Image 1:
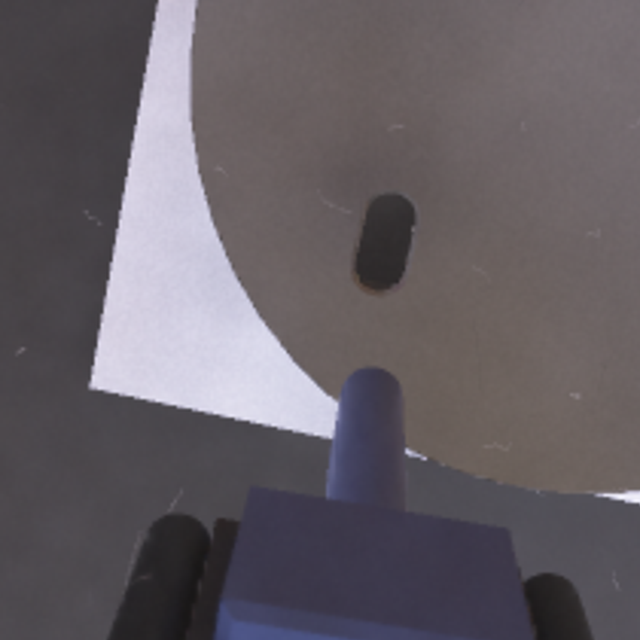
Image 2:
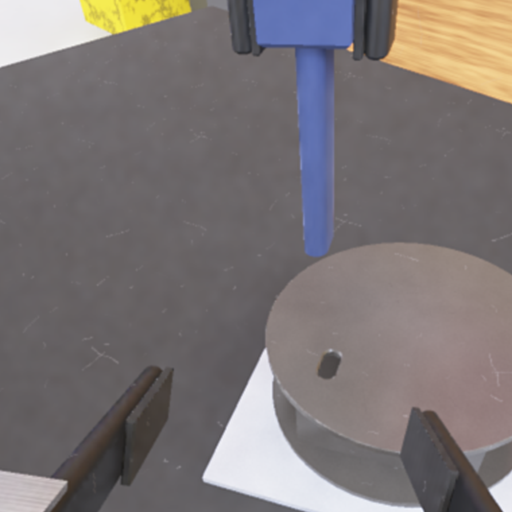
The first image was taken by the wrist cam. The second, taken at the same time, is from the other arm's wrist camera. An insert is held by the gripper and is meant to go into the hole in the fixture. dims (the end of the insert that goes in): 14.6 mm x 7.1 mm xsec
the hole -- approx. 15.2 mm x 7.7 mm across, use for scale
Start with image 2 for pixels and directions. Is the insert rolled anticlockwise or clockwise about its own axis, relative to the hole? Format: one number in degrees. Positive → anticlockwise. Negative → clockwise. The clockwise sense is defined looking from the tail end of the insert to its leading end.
+3
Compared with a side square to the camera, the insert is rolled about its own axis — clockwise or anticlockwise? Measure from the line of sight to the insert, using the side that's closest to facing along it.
clockwise
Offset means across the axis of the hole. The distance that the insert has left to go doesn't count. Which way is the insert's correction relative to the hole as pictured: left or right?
Right
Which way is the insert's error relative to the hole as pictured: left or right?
Left
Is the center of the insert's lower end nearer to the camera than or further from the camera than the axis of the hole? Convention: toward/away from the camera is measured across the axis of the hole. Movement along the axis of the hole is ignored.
nearer
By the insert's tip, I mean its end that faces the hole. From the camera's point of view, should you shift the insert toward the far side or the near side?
The far side
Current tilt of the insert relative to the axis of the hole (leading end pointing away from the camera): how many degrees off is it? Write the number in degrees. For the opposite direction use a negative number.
0
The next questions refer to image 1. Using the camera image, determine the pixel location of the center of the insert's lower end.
(366, 428)
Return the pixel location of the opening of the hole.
(385, 243)
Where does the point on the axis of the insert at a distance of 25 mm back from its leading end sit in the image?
(363, 498)
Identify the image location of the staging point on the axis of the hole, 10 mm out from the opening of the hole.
(386, 254)
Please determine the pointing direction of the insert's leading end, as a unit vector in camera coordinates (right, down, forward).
[0.03, -0.27, 0.96]
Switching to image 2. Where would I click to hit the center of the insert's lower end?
(319, 242)
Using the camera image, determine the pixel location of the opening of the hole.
(329, 363)
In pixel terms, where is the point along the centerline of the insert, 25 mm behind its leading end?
(317, 165)
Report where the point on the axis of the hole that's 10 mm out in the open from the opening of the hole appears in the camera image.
(329, 347)
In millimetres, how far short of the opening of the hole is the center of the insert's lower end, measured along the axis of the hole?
68 mm
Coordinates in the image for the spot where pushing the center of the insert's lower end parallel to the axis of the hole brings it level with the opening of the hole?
(321, 382)
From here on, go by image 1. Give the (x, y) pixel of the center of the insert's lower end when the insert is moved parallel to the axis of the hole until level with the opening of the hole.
(367, 307)
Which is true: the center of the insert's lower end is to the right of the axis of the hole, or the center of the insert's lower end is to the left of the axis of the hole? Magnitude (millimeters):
3 mm left
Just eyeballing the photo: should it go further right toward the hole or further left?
It should go further right.
